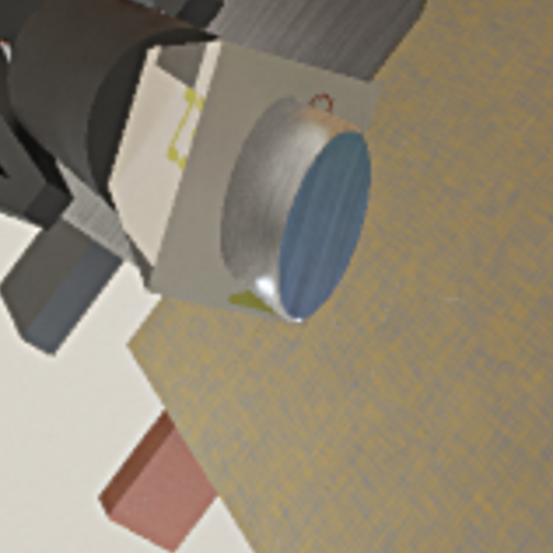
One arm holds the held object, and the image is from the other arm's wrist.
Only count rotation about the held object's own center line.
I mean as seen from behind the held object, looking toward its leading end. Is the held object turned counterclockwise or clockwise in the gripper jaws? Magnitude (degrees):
Clockwise, 19°
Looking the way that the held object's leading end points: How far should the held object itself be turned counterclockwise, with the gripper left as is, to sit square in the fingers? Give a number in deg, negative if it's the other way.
19
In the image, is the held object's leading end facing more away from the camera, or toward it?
Toward
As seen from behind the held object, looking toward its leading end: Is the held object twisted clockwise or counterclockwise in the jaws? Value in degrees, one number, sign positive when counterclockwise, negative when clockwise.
-19
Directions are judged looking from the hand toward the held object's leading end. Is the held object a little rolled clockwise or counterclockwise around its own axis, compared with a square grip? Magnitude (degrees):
Clockwise, 19°
